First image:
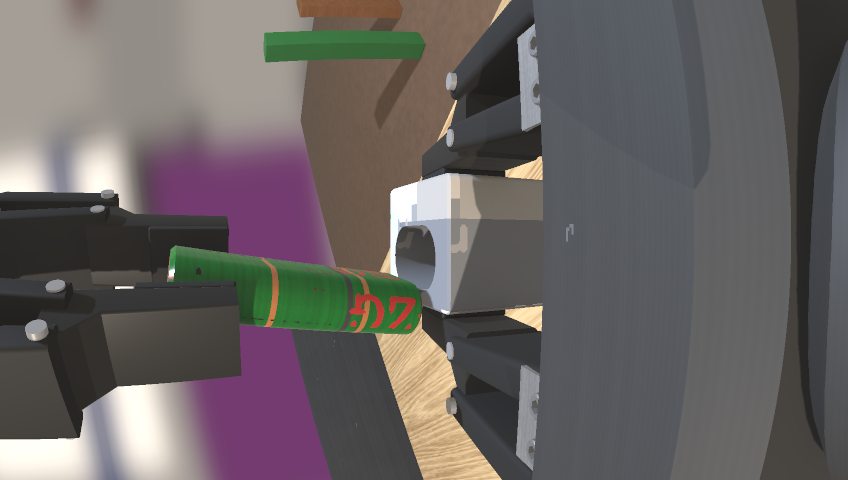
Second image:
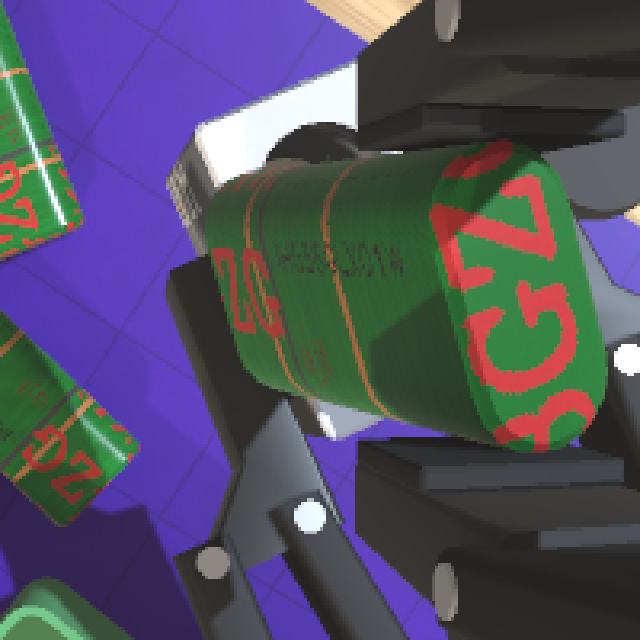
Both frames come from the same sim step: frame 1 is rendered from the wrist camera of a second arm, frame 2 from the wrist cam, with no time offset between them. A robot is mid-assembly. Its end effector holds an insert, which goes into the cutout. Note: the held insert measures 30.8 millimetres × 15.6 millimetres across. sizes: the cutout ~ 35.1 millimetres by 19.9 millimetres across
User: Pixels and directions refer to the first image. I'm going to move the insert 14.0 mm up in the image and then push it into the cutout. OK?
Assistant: No. Swing the insert's rear end 7 deg down in the image and 11 deg away from the camera, pivoting on its tip. Turn it 6 deg counterclockwise, as seen from its rear end. Then make that move, and guide it straight in.
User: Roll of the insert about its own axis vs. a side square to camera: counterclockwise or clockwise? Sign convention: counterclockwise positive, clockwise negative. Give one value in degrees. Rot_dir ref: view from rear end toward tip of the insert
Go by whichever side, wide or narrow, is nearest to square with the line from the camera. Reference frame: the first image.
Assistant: -11
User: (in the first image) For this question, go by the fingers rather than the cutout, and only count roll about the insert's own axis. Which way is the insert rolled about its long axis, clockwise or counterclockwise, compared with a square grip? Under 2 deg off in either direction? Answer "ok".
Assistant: Counterclockwise
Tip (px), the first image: (398, 302)
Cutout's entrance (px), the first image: (413, 257)
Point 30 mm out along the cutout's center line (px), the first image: (318, 258)
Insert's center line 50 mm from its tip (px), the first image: (236, 287)
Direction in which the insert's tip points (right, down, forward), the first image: [0.83, 0.14, 0.54]
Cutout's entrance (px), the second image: (348, 238)
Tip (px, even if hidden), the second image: (270, 281)
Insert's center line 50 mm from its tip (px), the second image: (436, 292)
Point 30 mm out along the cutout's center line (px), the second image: (400, 212)
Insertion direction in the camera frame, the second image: [-0.20, 0.08, 0.98]
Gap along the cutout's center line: 5.4 mm
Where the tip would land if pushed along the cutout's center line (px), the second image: (264, 284)
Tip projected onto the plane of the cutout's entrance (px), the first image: (414, 301)
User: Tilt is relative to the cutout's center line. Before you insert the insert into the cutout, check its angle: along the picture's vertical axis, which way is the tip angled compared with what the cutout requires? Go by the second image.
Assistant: Up
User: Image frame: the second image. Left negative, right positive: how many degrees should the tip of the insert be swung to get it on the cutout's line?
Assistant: 12°
